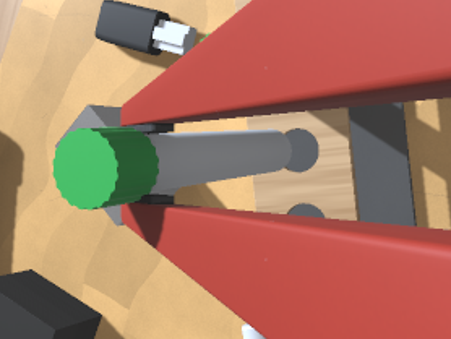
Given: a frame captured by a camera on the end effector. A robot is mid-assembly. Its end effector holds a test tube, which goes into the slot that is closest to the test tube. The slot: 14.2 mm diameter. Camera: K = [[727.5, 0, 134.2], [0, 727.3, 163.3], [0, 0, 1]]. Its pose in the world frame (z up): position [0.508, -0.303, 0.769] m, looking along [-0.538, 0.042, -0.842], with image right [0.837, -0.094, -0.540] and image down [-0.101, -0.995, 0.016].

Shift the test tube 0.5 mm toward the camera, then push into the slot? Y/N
No. Tilt the test tube's tail end 2 degrees up in the image, pivoting on its tip. Then make that move, and push it straight in.

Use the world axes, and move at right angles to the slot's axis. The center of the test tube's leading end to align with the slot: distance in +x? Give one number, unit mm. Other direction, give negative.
0.5

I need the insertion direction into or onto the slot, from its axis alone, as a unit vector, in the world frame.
[0.00, 0.00, -1.00]

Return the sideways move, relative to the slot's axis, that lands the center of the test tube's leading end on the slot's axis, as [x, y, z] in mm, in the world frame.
[0.5, -0.1, 0.0]

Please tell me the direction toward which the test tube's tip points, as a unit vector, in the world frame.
[0.02, 0.04, -1.00]
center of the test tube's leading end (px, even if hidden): (272, 150)
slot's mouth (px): (297, 150)
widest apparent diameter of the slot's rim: 44 px
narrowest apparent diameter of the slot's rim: 42 px
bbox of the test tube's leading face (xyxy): [254, 131, 290, 169]
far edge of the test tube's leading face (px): (254, 150)
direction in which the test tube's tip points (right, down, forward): [0.55, -0.05, 0.83]
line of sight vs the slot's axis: 20 degrees
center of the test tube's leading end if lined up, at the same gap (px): (274, 150)
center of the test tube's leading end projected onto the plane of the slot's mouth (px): (295, 150)
